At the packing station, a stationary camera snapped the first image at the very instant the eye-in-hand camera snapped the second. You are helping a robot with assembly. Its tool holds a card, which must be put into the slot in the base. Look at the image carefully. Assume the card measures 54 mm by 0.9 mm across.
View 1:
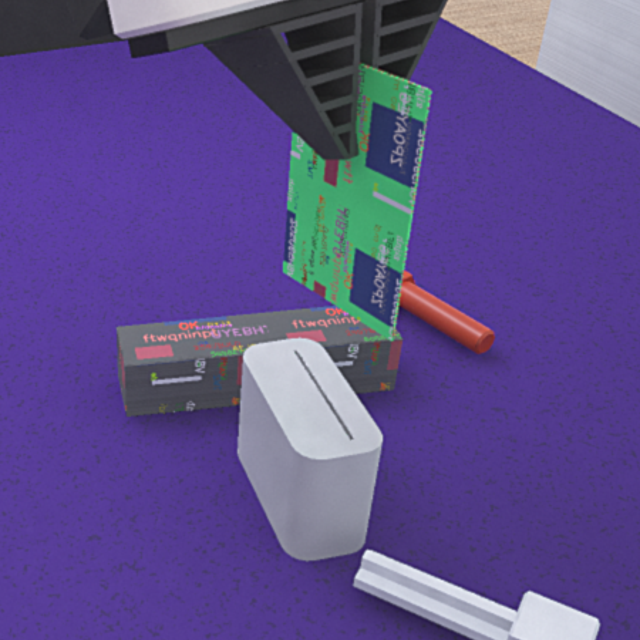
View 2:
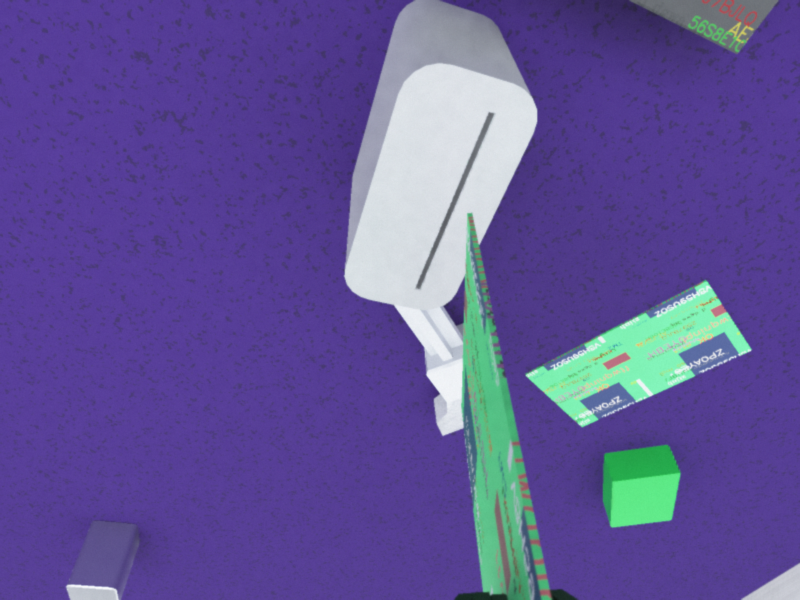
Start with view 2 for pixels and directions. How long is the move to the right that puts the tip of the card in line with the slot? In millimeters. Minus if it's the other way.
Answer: 1

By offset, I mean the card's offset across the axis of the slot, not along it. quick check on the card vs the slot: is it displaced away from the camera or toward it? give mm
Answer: away from the camera, 1 mm

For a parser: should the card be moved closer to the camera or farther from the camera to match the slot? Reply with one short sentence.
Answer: It should be moved closer to the camera.

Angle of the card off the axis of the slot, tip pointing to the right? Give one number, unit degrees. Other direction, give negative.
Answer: 0

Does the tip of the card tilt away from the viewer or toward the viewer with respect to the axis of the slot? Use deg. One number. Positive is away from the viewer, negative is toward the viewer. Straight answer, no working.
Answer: 1

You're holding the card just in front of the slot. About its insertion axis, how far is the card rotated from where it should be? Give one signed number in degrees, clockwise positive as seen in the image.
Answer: -20°

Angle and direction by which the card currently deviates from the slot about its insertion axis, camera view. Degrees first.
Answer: 20° counterclockwise
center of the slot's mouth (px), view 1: (322, 391)
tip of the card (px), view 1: (334, 304)
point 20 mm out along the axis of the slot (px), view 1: (327, 348)
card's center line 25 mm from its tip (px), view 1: (341, 242)
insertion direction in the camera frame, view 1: [0.06, 0.82, 0.58]
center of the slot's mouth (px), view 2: (450, 211)
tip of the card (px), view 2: (465, 324)
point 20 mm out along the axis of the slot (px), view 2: (457, 259)
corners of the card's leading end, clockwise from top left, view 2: (466, 219), (471, 218), (464, 403), (461, 403)
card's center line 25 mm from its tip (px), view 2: (480, 423)
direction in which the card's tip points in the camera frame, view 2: [-0.02, -0.66, 0.75]
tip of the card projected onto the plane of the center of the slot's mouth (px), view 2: (449, 215)
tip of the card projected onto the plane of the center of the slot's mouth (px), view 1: (323, 393)

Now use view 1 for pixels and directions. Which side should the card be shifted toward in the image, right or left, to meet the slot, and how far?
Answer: Left, 1 mm

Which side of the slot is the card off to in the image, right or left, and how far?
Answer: Right, 1 mm

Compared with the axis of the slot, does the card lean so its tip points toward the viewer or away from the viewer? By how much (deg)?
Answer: 0°
